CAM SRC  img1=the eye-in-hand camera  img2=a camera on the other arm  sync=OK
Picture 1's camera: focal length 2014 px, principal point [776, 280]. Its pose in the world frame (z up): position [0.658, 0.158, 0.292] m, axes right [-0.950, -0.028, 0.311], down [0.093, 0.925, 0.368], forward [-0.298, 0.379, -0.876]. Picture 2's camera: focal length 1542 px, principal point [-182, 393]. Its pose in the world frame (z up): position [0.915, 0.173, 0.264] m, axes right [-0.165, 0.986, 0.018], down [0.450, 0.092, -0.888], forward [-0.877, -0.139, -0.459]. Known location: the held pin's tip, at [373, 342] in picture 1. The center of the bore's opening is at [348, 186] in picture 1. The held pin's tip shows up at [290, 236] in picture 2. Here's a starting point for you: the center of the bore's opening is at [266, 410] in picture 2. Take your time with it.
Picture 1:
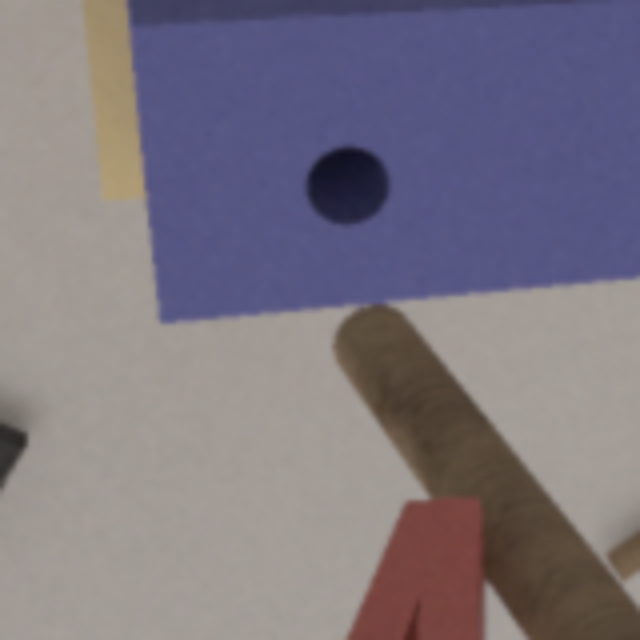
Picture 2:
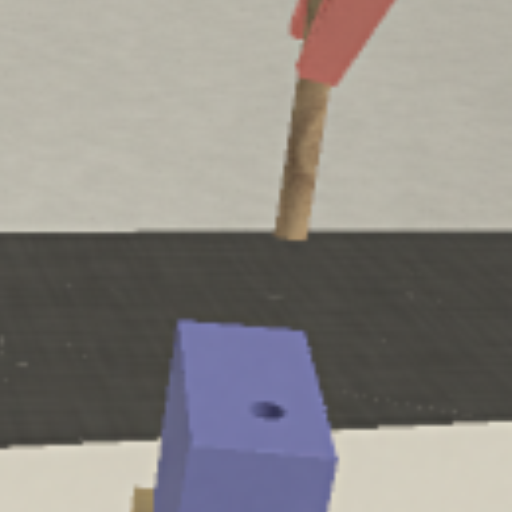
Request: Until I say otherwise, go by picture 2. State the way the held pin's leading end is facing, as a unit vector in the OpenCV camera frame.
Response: [-0.05, 0.94, 0.33]

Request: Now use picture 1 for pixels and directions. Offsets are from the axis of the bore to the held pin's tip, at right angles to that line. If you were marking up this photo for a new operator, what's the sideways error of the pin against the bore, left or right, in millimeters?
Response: Left, 2.2 mm

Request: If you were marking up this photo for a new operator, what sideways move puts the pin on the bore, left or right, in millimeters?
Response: Right, 2.2 mm

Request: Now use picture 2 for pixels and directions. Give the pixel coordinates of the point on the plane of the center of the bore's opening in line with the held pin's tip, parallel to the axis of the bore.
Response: [259, 416]

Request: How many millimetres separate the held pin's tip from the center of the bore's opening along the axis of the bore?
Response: 37.1 mm

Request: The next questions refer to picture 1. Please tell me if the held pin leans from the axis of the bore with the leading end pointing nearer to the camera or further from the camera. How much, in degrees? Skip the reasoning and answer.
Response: nearer, 3°

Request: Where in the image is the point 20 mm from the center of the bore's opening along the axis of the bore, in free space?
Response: [380, 270]

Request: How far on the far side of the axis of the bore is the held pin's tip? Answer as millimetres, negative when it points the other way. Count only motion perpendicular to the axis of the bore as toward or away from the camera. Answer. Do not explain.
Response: -2.2

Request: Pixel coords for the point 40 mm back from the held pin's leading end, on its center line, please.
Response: [586, 628]

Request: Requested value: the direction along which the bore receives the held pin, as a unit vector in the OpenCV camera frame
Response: [-0.31, -0.37, 0.88]

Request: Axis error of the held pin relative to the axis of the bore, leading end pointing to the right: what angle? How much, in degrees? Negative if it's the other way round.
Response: -8

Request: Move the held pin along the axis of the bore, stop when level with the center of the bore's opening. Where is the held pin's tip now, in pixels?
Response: [315, 171]

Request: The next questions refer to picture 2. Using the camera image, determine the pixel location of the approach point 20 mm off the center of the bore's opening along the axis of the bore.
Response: [282, 316]

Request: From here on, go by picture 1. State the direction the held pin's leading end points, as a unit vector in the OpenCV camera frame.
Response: [-0.45, -0.36, 0.82]

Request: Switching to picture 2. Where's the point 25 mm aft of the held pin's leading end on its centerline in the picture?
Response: [311, 97]

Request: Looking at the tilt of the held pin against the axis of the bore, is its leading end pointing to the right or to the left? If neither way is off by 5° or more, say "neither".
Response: neither

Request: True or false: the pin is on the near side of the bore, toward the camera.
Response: True

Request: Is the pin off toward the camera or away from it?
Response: toward
